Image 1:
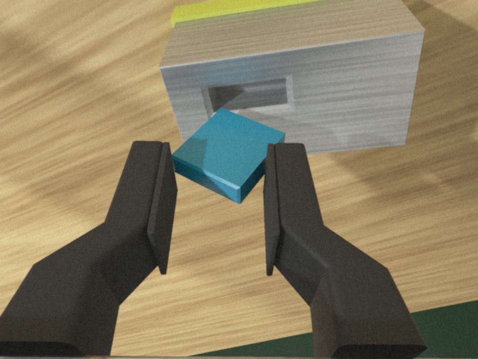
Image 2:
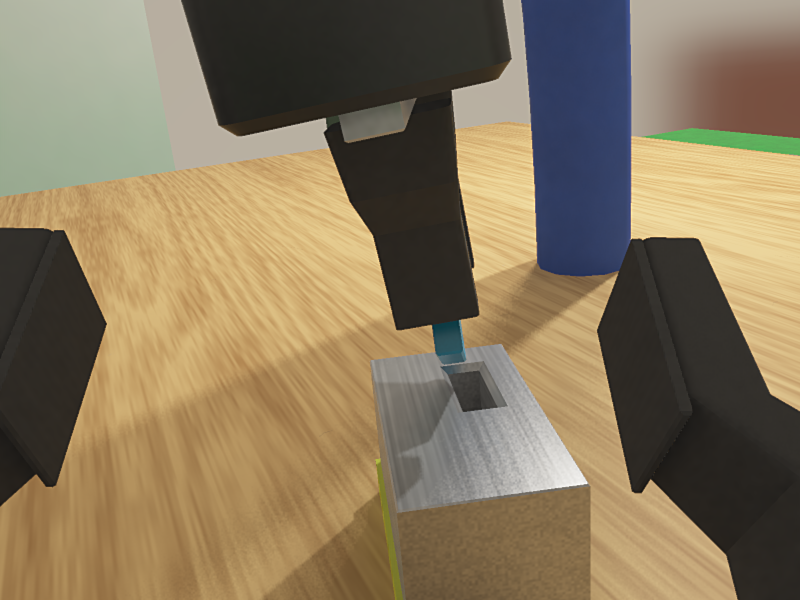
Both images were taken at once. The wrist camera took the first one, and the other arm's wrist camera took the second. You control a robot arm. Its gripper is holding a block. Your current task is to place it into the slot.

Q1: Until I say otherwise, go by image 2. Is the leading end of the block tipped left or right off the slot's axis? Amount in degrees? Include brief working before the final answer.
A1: Leading end at (452, 359)
10 mm back along its center line: (447, 324)
If it were straight, that would be at (449, 326)
The difference has a component of 2.8 px left
At about 3.56 px/mm, that's 2.8 / 3.56 = 0.8 mm
Its rear end leans asin(0.8 / 10) = 5° that way, so its leading end points right
So: 5° right
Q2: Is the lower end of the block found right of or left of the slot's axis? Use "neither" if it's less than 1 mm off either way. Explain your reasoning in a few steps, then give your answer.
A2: Leading end at (452, 359), slot at (471, 385)
Gap along the axis ≈ 9.4 mm
Pushed straight in, it lands at (454, 389)
Its miss has a component of 17.7 px left
Scale that way ≈ 3.49 px/mm
Offset = 17.7 / 3.49 = 5.1 mm
So: left
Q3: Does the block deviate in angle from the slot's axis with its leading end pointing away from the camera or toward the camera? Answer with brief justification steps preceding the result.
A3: If it were straight, the block would be seen about 66° from end-on
It's seen about 97° from end-on
Its rear end leans 97 - 66 = 31° away from the camera, so its leading end points toward the camera
So: toward
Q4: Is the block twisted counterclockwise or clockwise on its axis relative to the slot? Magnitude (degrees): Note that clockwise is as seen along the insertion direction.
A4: 10° clockwise
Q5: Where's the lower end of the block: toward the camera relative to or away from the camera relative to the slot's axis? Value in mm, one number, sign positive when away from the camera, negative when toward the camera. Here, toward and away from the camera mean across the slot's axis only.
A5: -1.8
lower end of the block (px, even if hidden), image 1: (253, 127)
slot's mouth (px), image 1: (248, 99)
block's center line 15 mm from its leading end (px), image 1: (228, 154)
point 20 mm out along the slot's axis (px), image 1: (247, 134)
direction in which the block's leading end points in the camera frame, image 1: [0.54, -0.63, 0.56]
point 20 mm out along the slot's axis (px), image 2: (467, 320)
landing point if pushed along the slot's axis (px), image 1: (253, 111)
